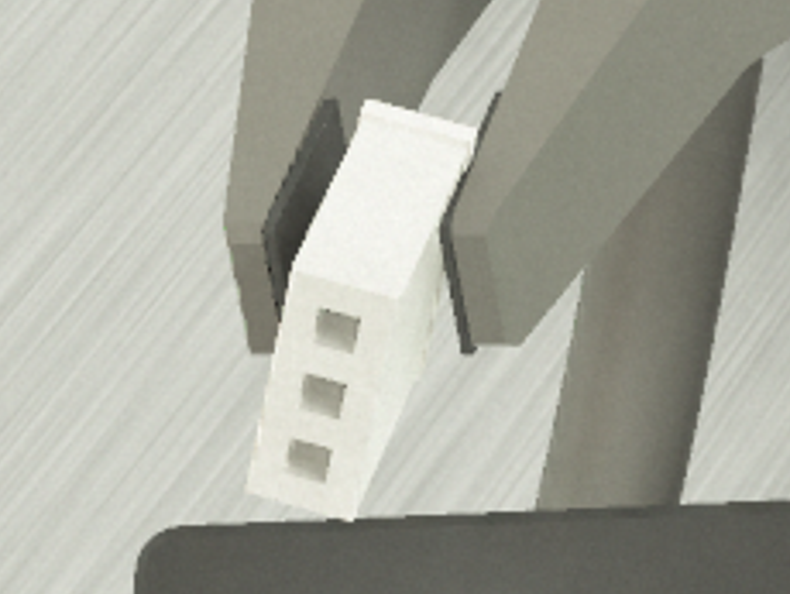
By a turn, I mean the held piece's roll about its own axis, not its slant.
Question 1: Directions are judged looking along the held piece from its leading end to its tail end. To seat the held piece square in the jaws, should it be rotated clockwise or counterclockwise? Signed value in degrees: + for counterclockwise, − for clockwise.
+20.5
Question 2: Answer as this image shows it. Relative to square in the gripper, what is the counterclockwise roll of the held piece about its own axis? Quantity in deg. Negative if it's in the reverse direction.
-20.5
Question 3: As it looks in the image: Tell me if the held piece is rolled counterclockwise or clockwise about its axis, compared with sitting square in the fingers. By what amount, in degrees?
clockwise, 20.5°
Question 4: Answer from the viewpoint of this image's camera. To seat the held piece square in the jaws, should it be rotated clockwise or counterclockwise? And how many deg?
counterclockwise, 20.5°
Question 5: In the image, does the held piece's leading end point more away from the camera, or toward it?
toward
